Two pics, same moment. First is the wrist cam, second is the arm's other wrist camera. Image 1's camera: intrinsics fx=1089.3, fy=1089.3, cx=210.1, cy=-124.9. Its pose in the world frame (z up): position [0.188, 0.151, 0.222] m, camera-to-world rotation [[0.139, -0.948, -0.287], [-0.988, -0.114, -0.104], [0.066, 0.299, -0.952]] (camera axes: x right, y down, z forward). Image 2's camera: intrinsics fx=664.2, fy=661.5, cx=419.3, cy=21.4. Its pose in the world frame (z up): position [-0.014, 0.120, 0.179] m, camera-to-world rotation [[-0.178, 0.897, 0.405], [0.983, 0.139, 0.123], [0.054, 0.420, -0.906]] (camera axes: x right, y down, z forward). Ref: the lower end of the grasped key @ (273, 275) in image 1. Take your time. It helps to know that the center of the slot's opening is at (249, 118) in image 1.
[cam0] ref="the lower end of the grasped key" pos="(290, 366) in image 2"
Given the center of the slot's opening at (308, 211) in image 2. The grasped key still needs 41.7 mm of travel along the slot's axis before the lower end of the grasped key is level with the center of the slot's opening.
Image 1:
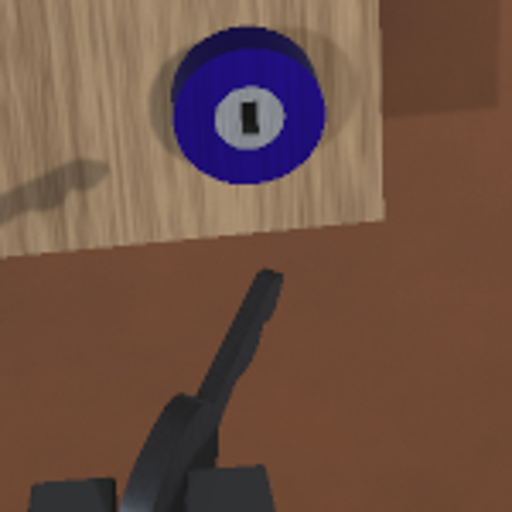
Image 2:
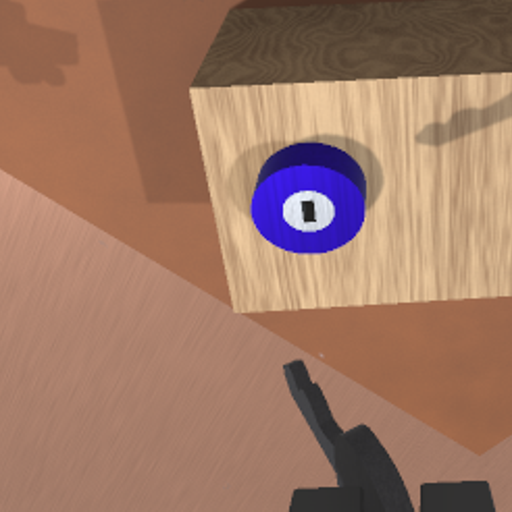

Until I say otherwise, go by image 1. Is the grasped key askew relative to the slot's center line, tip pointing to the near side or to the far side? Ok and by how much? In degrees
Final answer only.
9° to the near side

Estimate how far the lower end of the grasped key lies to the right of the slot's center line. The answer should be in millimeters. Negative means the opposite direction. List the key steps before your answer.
Tip at (273, 275), slot at (249, 118)
Gap along the axis ≈ 41.7 mm
Pushed straight in, it lands at (244, 120)
Its miss has a component of 5.1 px left
Scale that way ≈ 5.72 px/mm
Offset = 5.1 / 5.72 = 0.9 mm
Answer: -0.9
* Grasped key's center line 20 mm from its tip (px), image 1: (215, 397)
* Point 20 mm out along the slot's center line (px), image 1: (262, 183)
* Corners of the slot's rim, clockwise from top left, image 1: (240, 102), (257, 101), (259, 133), (242, 135)
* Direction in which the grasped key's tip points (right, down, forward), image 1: [0.41, -0.48, 0.78]
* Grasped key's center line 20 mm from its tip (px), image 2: (337, 444)
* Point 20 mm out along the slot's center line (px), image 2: (299, 276)
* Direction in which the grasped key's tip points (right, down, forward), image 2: [-0.52, -0.17, 0.84]
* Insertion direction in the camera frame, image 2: [-0.05, -0.42, 0.91]
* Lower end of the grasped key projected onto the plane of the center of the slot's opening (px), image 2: (312, 209)
